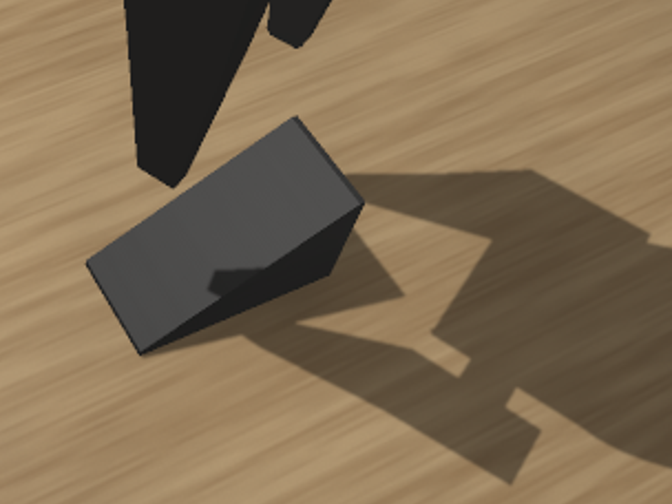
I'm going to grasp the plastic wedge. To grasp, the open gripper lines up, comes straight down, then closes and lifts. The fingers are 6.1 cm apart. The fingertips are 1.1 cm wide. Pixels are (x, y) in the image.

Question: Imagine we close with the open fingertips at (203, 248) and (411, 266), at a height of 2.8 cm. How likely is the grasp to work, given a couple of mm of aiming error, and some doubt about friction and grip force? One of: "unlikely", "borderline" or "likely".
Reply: unlikely
